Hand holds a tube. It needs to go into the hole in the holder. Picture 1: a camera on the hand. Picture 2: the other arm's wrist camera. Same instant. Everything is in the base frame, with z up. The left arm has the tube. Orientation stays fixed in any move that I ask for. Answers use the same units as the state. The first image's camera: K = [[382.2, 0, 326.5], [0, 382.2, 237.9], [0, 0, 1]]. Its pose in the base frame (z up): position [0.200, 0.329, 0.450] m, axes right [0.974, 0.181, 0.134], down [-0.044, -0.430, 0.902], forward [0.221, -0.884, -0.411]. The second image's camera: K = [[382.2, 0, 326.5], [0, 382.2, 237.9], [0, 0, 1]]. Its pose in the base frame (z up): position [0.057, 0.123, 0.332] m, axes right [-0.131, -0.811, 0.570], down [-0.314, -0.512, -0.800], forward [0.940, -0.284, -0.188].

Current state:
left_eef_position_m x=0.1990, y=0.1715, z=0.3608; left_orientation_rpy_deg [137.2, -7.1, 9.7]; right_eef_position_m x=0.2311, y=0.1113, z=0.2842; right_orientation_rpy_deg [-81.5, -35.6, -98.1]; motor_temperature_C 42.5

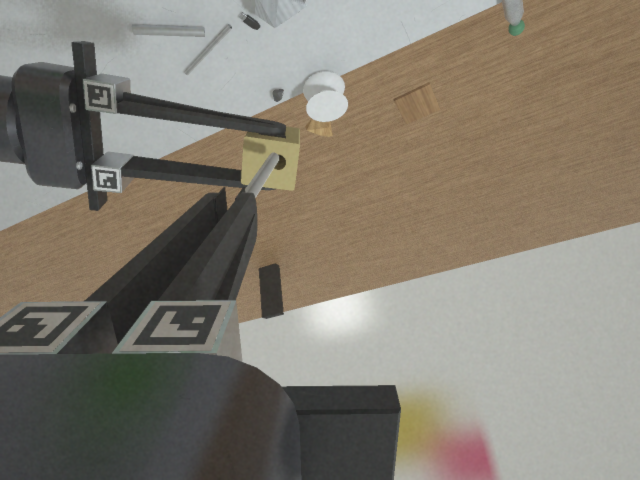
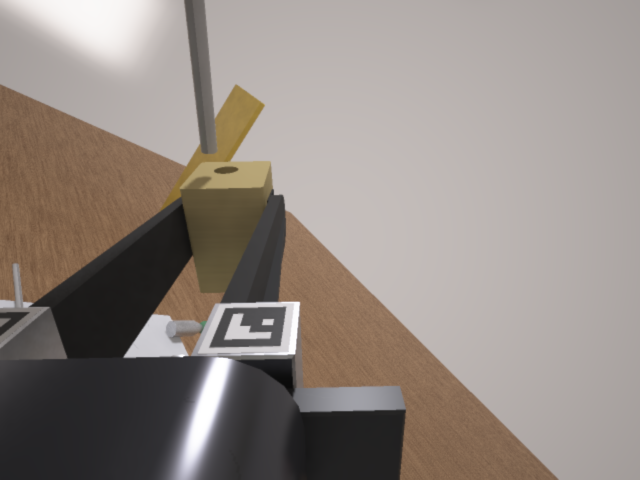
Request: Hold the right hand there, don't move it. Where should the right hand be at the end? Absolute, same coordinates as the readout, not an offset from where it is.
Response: x=0.2311, y=0.1113, z=0.2842
